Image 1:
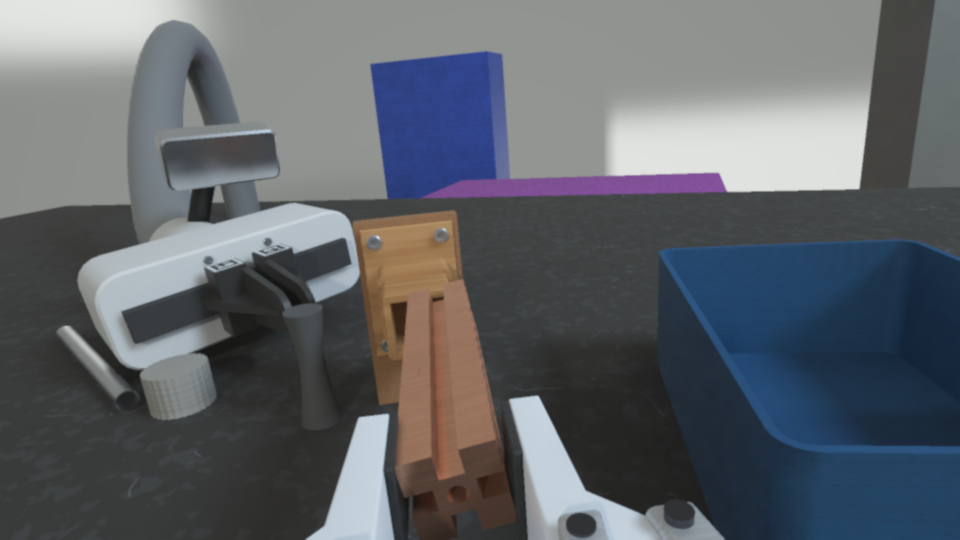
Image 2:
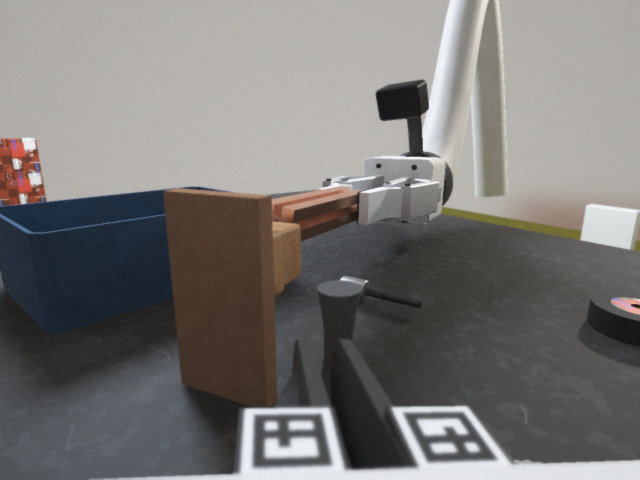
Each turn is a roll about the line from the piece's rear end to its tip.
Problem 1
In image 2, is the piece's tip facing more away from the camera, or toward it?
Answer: Toward
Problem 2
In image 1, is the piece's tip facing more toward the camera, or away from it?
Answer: Away
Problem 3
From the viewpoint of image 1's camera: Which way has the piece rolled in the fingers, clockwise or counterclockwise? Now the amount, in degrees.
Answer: Counterclockwise, 9 degrees
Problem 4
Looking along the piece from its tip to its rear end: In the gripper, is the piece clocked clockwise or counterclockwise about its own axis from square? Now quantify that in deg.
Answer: Clockwise, 9 degrees
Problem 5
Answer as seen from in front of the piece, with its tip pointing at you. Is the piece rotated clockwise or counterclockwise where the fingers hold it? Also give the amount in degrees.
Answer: Clockwise, 9 degrees
